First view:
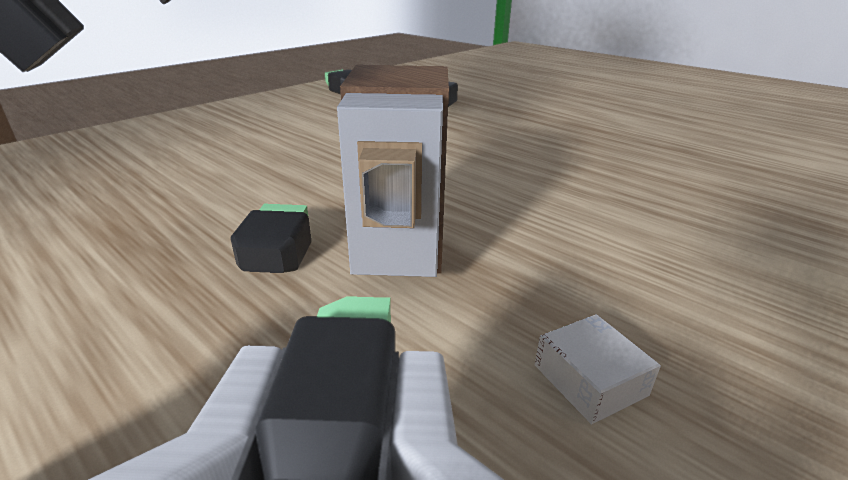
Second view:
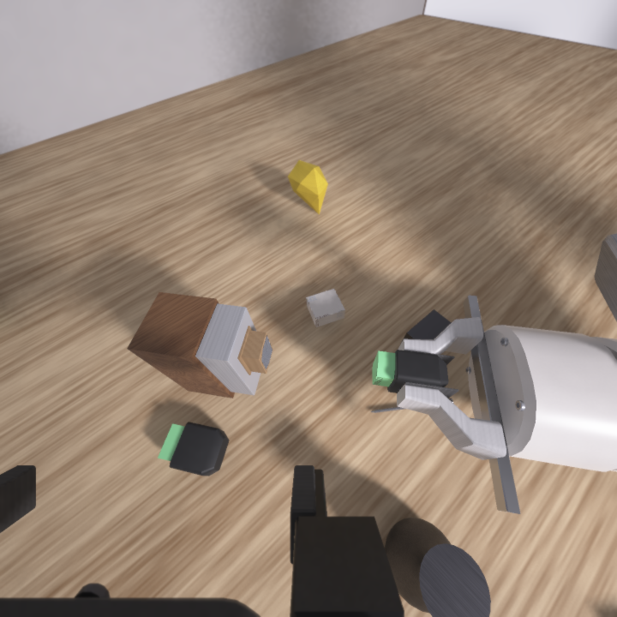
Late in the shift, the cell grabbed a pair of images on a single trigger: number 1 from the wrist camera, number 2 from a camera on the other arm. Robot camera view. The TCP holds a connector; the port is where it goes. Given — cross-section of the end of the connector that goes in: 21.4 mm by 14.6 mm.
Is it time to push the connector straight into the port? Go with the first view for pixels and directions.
Yes. It's lined up and straight, so slide it straight in.
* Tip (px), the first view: (357, 335)
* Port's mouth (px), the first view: (387, 195)
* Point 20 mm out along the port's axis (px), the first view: (381, 225)
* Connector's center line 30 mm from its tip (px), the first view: (329, 464)
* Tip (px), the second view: (374, 369)
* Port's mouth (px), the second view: (266, 353)
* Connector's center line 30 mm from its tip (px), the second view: (425, 376)
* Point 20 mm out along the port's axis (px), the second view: (297, 358)
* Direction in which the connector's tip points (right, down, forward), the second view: [-0.99, -0.11, 0.13]
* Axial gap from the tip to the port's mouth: 68.4 mm
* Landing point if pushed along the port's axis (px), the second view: (266, 353)
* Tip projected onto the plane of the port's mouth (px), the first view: (387, 195)
